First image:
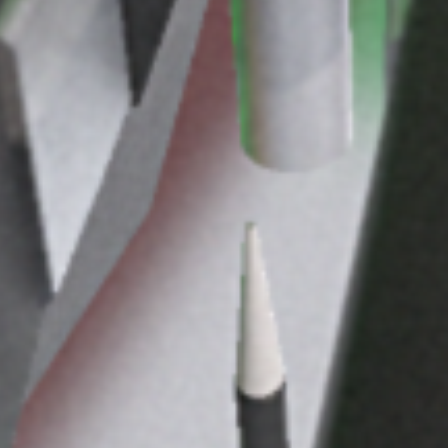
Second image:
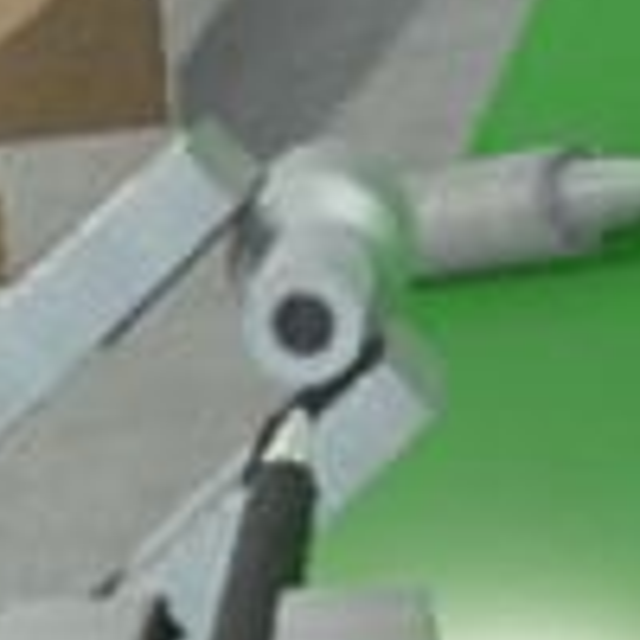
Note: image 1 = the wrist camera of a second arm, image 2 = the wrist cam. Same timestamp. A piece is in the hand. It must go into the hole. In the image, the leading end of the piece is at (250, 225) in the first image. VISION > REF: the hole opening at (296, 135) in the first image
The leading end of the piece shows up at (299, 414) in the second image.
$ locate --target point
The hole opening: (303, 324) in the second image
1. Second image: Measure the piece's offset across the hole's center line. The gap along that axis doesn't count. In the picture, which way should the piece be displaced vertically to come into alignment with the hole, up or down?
Up

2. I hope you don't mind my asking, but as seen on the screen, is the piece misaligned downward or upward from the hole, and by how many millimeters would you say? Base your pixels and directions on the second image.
Downward, 7.1 mm

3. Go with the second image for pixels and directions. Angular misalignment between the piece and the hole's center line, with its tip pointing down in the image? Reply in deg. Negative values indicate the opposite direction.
0
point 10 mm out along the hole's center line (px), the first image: (300, 202)
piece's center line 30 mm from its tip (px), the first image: (261, 403)
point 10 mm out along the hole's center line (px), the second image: (296, 347)
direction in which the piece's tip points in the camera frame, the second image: [-0.01, -0.43, 0.90]
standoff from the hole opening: 9.0 mm
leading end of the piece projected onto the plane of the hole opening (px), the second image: (305, 391)
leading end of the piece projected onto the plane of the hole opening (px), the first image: (245, 163)
